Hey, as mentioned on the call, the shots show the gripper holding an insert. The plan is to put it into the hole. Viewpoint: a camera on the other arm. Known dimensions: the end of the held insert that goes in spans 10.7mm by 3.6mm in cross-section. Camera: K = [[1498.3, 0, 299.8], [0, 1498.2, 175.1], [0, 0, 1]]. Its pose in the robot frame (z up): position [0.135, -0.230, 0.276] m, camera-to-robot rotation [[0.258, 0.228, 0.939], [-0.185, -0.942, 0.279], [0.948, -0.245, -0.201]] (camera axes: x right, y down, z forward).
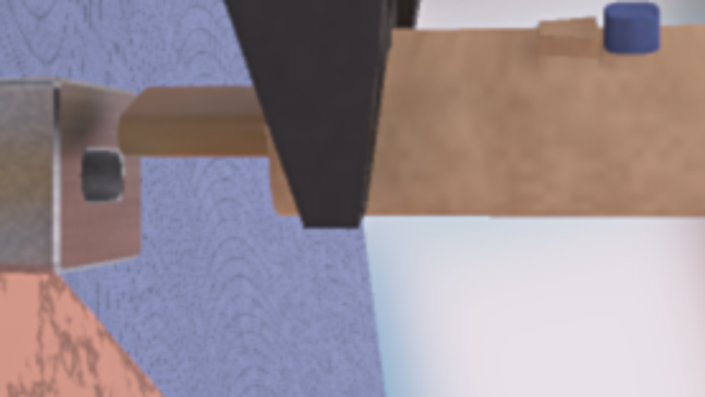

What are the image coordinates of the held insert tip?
[135, 121]

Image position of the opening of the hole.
[104, 175]

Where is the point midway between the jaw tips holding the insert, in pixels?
[359, 158]

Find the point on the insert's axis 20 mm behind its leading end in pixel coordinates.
[384, 119]

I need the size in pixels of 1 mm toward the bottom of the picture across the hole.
12.7

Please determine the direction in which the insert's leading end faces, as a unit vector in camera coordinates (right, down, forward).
[-0.98, 0.00, 0.18]

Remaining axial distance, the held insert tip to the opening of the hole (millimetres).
2.1 mm

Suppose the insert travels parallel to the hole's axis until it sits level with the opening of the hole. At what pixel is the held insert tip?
[110, 121]

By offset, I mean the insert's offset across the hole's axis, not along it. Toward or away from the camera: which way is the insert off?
Away from the camera

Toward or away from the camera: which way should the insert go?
Toward the camera

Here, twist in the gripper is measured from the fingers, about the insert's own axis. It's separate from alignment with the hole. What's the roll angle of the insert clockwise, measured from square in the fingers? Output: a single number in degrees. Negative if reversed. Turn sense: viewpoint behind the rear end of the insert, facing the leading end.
0

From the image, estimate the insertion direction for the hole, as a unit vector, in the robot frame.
[-0.09, 0.23, -0.97]

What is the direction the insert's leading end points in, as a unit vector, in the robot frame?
[-0.09, 0.23, -0.97]

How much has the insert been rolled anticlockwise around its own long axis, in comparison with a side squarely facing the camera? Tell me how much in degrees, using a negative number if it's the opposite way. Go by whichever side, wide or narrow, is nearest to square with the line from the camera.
17

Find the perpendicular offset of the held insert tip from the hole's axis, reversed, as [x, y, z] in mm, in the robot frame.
[-0.7, -4.5, -1.0]

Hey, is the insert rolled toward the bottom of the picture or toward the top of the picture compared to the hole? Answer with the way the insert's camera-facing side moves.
Down

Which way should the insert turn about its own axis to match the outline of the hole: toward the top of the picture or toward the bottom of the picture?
Up

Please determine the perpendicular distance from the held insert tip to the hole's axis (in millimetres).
4.7
